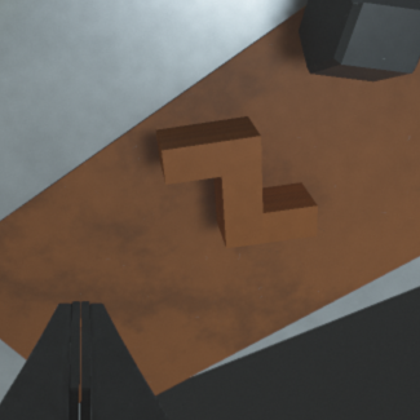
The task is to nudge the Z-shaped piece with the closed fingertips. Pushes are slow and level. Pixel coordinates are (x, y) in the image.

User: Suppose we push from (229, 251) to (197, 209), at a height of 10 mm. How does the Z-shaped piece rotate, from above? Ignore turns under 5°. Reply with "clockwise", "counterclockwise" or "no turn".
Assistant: clockwise
